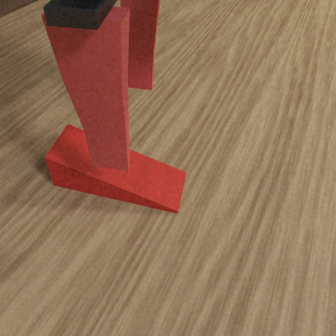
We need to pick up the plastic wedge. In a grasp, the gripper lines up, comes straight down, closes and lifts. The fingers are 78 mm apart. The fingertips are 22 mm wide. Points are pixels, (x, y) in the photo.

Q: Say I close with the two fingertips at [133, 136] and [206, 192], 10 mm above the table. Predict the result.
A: It slips out as the fingers close.
